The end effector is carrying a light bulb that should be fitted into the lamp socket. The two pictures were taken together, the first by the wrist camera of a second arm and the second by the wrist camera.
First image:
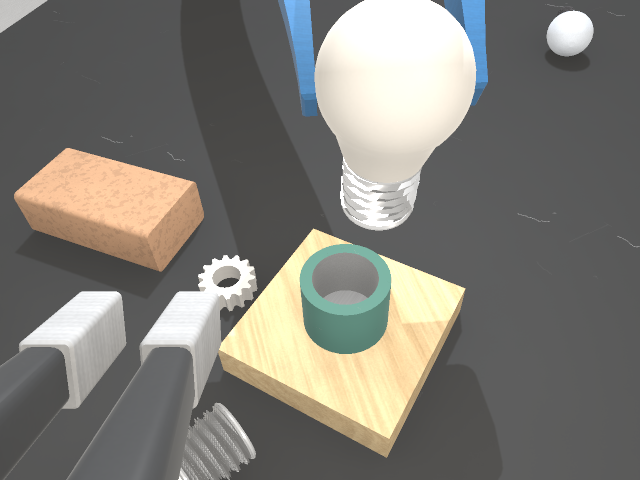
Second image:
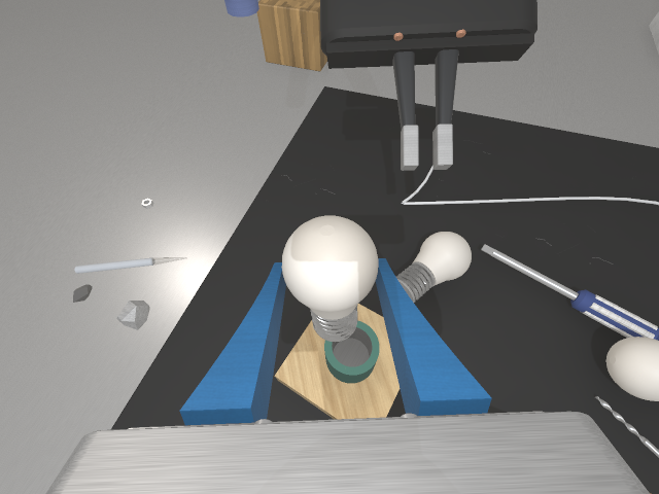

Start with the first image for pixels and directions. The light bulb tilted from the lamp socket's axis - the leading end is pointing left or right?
left
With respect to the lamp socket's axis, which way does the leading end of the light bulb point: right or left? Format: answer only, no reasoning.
left
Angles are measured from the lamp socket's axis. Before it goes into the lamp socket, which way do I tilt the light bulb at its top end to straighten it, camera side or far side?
Far side
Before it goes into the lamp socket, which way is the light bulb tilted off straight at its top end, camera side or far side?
Camera side
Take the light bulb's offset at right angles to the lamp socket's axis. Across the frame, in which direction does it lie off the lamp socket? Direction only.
right
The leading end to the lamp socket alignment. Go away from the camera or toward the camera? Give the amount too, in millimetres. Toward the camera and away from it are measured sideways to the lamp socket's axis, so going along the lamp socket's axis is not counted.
away, 0.6 mm
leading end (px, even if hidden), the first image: (376,202)
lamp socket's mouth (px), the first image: (345,277)
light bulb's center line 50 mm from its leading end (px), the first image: (392,90)
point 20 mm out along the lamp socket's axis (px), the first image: (345,244)
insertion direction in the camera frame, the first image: [0.04, 0.68, 0.73]
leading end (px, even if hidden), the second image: (335,321)
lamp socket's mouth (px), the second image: (351,346)
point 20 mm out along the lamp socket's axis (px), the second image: (353,337)
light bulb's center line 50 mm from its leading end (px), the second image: (330,268)
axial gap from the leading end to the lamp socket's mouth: 42.8 mm
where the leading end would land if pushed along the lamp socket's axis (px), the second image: (335,343)
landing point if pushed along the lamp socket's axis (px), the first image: (372,279)
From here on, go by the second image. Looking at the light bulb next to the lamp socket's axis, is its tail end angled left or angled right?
left
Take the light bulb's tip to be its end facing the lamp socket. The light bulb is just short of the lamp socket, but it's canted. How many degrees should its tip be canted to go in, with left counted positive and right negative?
+3°
